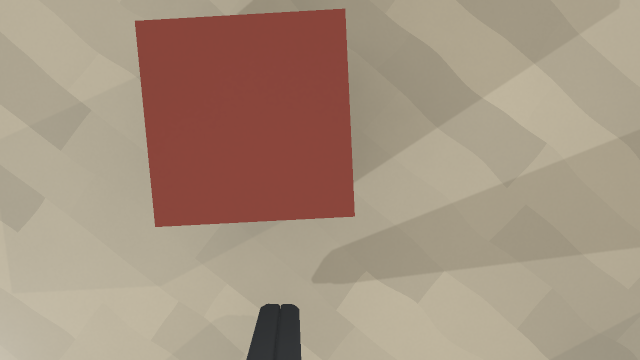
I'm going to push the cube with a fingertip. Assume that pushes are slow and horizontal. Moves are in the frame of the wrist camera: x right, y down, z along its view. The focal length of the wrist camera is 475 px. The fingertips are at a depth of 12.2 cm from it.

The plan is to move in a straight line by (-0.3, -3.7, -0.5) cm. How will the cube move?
It slides along with almost no turn.

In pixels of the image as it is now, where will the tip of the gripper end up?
(268, 163)

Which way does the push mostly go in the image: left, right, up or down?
up

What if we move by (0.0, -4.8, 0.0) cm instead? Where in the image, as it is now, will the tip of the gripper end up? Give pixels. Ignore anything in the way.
(280, 123)
